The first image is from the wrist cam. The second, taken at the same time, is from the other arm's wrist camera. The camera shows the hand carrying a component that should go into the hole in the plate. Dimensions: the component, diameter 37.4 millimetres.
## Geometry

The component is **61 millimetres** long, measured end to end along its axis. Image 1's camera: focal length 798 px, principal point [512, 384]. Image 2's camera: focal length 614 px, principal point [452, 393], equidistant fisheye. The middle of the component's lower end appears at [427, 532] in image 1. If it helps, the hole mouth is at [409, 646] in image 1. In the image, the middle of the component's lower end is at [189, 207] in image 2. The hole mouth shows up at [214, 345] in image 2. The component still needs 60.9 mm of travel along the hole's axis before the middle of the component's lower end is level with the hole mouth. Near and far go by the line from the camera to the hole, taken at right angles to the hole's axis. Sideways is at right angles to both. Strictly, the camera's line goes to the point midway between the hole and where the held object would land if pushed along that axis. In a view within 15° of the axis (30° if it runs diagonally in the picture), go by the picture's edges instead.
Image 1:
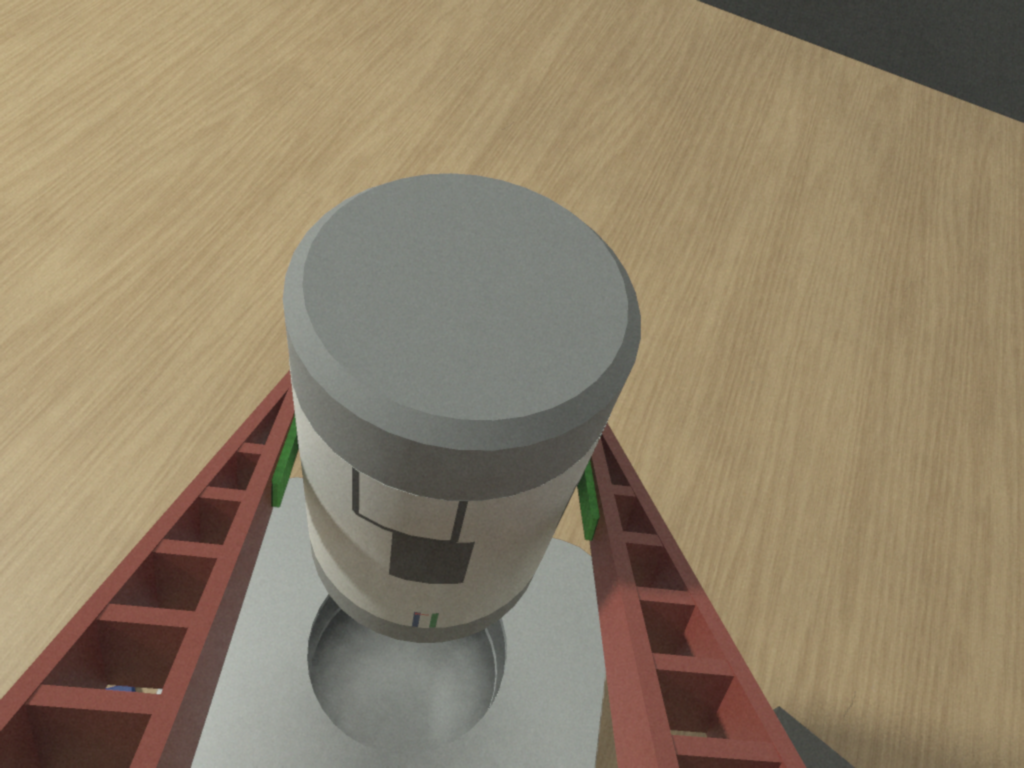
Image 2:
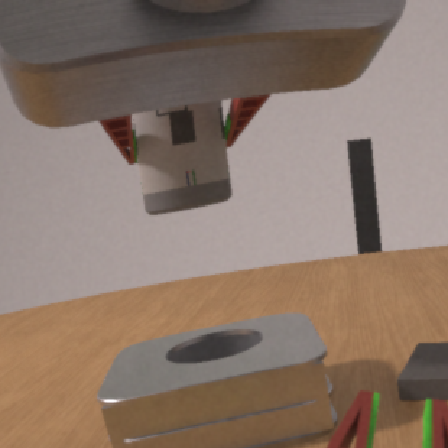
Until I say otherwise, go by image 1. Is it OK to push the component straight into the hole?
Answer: Yes. It's lined up and straight, so slide it straight in.
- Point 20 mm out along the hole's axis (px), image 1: [414, 616]
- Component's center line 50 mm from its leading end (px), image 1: [459, 347]
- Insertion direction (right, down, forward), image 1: [-0.16, 0.57, 0.80]
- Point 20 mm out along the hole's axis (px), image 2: [205, 301]
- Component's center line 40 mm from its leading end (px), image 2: [177, 113]
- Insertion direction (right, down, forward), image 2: [0.07, 0.92, 0.39]
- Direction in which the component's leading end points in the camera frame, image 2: [0.07, 0.92, 0.39]
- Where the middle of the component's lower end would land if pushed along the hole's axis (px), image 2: [213, 345]
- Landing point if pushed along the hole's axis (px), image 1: [407, 646]
